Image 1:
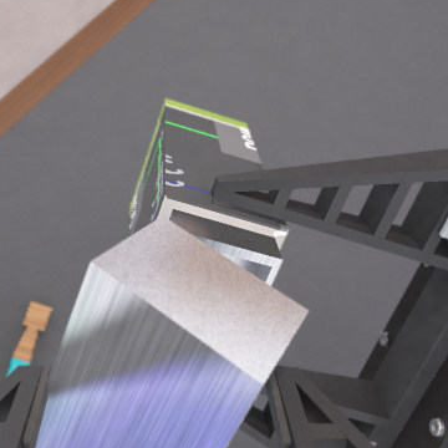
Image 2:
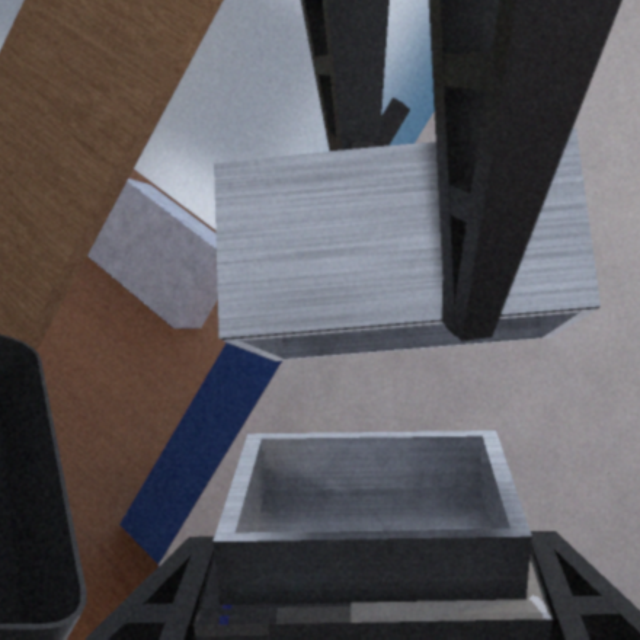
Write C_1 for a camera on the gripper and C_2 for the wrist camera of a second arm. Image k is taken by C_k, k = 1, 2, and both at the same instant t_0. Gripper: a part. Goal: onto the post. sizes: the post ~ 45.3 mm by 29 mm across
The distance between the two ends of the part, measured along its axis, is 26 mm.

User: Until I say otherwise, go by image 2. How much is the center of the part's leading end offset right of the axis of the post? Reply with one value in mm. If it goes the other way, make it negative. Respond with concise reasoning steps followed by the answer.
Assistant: Leading end at (410, 339), post at (372, 478)
Gap along the axis ≈ 22.0 mm
Pushed straight on, it lands at (409, 458)
Its miss has a component of 36.4 px right
Scale that way ≈ 6.0 px/mm
Offset = 36.4 / 6.0 = 6.1 mm
=> 6.1
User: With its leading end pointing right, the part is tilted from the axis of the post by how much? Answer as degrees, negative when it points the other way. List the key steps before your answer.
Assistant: Leading end at (410, 339)
20 mm back along its center line: (400, 219)
If it were straight, that would be at (411, 216)
The difference has a component of 10.0 px left
At about 6.32 px/mm, that's 10.0 / 6.32 = 1.6 mm
Its back end leans asin(1.6 / 20) = 5° that way, so its leading end points right
=> 5
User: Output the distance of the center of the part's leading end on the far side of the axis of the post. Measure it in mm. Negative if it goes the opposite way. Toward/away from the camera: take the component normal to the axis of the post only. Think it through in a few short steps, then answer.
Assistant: Image 2: leading end at (410, 339), post at (372, 478)
Image 1: leading end at (188, 349), post at (199, 316)
Let g be the gap along the axis, d the offset away from image 2's camera, and s the offset to the right in image 2
s ≈ 6.1 mm
In image 2 it looks 21.5 mm out along the axis: 0.82 g + 0.57 d - 0.02 s = 21.5
In image 1 it looks -3.0 mm across the axis (right is positive): -0.91 d + 0.42 s = -3.0
Solving: g = 22.1 mm, d = 6.1 mm
=> 6.1
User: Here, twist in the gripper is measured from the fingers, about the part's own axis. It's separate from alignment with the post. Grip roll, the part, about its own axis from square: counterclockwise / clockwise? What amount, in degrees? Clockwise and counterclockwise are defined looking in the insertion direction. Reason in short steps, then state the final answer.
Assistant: Across its leading end, its midline runs from (251, 352) to (572, 325)
Square in the fingers, that would run from (247, 345) to (550, 333)
So it's rolled about 21° clockwise
=> clockwise, 21°
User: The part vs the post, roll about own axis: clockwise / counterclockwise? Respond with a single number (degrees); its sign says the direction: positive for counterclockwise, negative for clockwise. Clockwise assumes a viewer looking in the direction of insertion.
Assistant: -3
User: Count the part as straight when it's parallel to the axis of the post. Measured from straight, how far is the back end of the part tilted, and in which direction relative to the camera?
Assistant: 30°, away from the camera
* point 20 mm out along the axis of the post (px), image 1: (204, 370)
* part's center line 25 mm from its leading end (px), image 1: (126, 418)
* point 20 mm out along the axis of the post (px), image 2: (371, 366)
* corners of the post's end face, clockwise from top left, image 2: (247, 433), (495, 430), (532, 536), (213, 541)
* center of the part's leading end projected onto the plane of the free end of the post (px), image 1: (185, 291)
